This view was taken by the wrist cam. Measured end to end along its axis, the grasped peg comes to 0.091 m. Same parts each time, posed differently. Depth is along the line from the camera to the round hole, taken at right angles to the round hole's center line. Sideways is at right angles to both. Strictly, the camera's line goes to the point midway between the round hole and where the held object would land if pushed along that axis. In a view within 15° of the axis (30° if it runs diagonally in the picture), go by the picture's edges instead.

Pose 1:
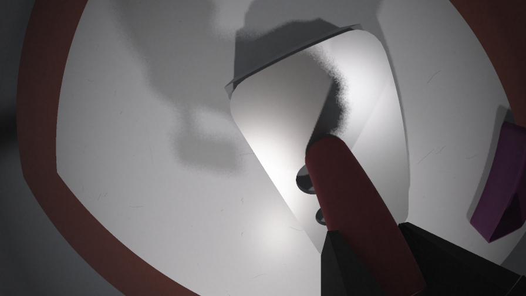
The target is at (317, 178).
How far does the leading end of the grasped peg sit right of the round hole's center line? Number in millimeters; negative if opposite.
11.1

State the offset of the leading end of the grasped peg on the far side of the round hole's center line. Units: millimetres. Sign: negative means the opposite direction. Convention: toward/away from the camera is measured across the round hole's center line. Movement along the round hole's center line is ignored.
-14.5
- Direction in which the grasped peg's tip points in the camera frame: [-0.05, -0.54, 0.84]

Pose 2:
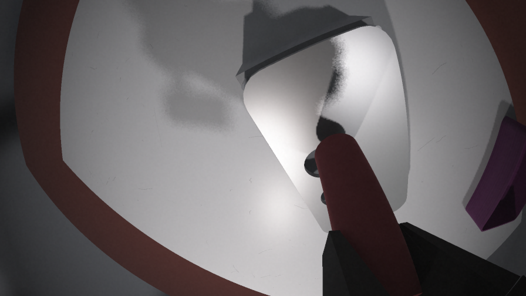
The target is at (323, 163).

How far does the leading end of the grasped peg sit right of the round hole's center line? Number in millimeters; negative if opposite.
10.6

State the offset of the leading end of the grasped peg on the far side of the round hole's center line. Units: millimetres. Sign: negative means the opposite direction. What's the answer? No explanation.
-15.3
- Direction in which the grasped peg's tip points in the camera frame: [0.03, -0.58, 0.81]

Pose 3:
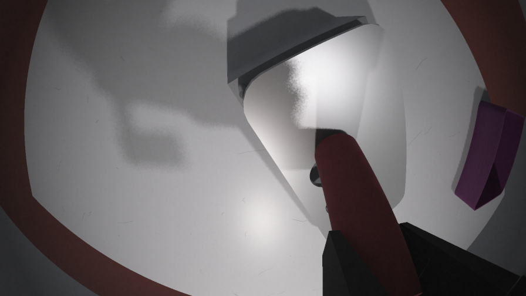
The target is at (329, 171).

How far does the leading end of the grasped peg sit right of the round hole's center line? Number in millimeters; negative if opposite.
10.9

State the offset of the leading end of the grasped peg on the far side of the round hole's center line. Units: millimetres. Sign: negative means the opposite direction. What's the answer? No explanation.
-12.4
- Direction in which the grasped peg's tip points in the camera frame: [0.03, -0.58, 0.81]
